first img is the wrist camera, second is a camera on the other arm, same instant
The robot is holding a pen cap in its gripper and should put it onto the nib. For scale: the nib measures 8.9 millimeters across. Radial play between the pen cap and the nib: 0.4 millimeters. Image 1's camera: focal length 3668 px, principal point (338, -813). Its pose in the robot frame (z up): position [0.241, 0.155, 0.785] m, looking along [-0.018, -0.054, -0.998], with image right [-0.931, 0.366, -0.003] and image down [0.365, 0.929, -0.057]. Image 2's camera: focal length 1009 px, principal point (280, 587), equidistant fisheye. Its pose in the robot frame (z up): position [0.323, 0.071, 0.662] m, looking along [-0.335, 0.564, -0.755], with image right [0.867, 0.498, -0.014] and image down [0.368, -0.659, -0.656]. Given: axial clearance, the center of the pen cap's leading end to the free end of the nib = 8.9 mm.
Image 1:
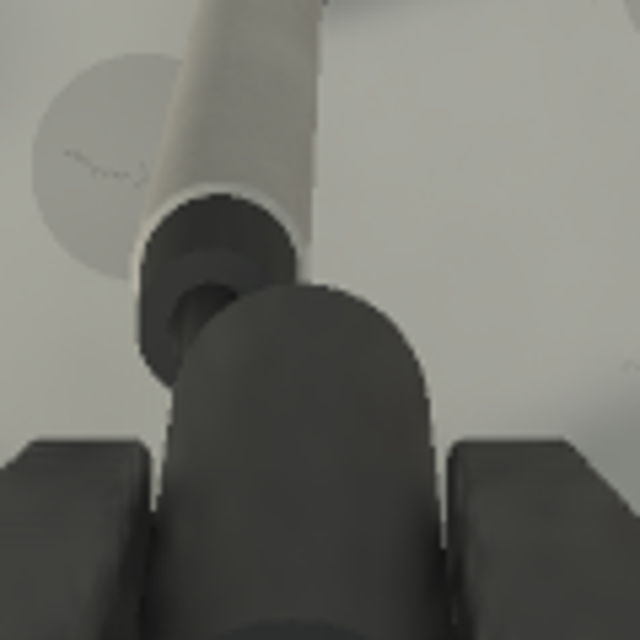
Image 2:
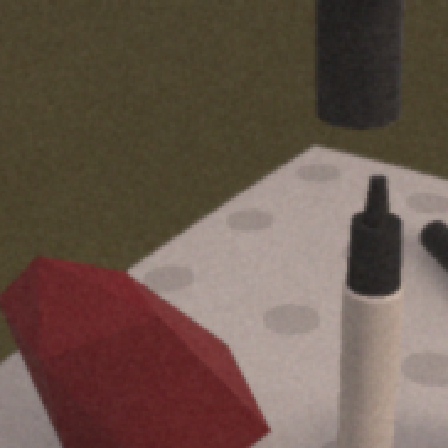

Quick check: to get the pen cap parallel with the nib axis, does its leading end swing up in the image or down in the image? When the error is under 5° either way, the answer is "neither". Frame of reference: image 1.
neither
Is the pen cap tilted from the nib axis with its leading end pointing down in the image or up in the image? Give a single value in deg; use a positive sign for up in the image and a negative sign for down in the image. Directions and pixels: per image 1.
0
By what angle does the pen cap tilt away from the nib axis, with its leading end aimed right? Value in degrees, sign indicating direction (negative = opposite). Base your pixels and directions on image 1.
0
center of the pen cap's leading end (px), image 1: (300, 412)
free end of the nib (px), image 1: (206, 363)
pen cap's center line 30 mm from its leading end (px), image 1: (295, 614)
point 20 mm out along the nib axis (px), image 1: (188, 480)
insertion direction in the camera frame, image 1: [0.00, 0.06, 1.00]
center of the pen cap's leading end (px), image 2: (358, 114)
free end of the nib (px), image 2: (378, 178)
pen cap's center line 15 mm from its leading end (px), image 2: (359, 20)
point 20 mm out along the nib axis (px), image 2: (383, 54)
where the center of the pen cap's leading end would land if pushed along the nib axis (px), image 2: (356, 167)
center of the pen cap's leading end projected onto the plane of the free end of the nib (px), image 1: (303, 364)
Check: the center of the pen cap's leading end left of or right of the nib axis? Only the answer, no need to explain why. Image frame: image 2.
left
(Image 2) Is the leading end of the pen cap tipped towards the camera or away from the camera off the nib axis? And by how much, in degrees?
0°
